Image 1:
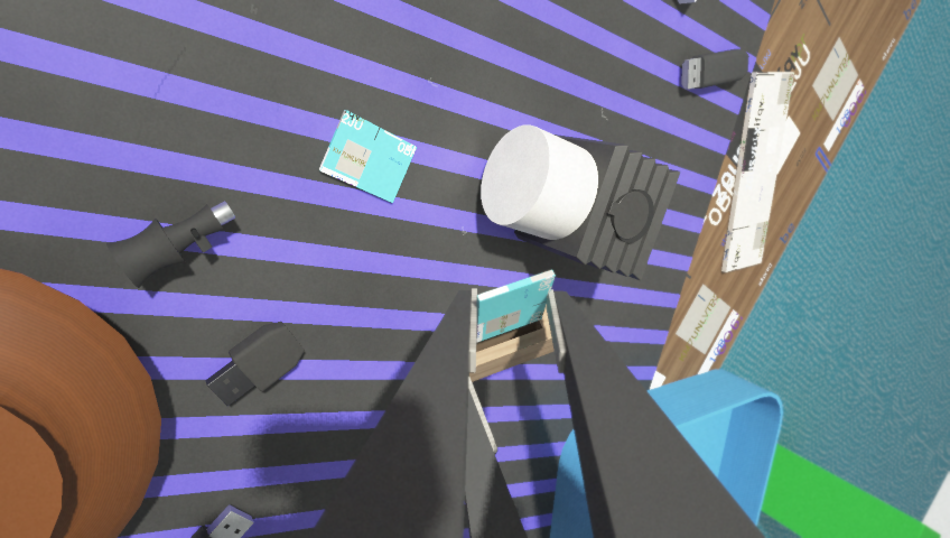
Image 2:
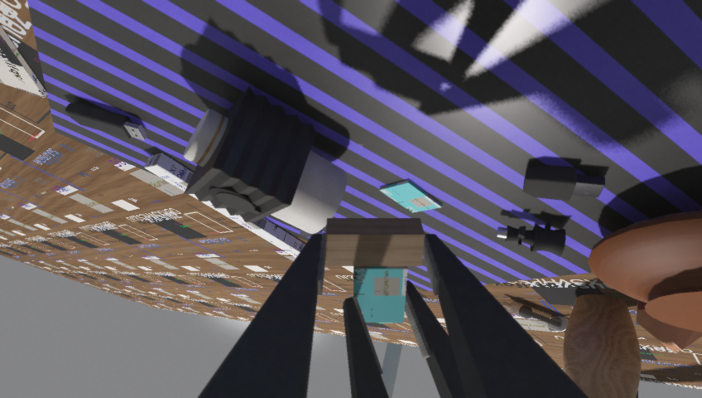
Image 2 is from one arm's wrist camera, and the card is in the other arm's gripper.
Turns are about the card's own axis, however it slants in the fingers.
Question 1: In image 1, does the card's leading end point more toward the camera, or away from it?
away
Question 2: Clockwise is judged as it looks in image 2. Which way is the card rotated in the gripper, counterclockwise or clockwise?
clockwise
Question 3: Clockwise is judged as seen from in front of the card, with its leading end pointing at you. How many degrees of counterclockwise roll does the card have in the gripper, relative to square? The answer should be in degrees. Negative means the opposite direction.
-22
